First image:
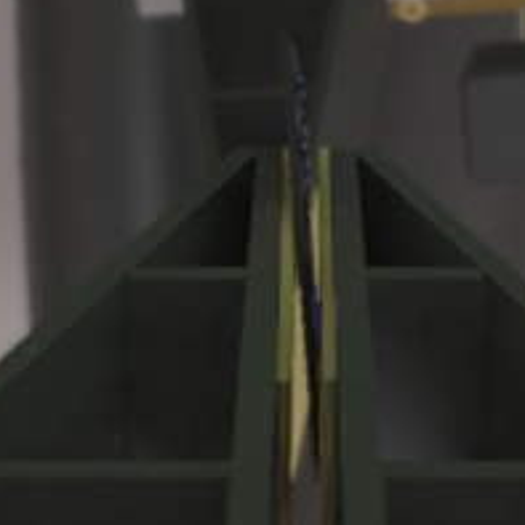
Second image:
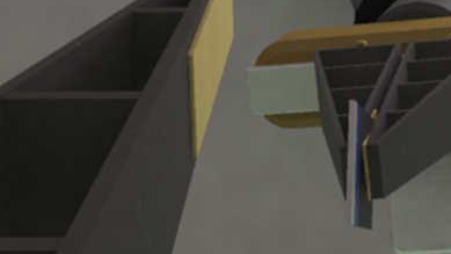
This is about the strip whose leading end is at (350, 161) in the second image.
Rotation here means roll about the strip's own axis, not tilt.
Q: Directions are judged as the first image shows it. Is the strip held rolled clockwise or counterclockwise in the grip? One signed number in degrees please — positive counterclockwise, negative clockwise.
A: 4

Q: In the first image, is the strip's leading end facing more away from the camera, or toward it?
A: away

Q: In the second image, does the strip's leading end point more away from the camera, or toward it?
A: toward

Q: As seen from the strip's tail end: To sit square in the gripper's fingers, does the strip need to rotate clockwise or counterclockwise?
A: clockwise

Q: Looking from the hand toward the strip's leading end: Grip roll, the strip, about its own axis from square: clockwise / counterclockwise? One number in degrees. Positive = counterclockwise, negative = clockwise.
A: 4

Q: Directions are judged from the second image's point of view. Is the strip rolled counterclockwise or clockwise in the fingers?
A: clockwise
